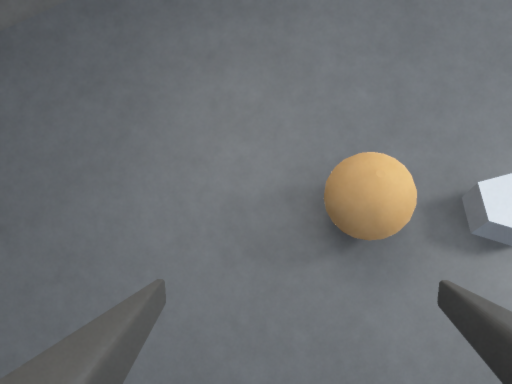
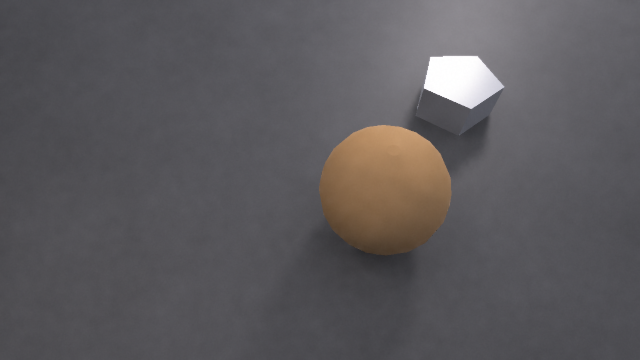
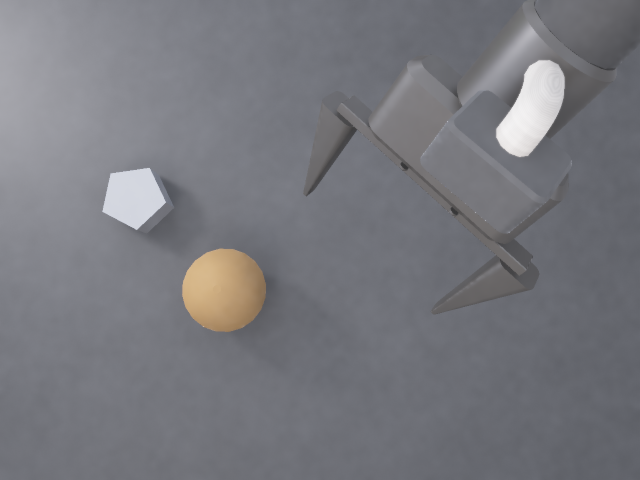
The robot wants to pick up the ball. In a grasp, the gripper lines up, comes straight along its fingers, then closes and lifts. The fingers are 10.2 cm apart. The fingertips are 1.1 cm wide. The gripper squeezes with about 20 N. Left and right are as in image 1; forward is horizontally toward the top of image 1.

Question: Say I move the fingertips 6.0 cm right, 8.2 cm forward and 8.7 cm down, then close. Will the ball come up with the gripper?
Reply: Yes.
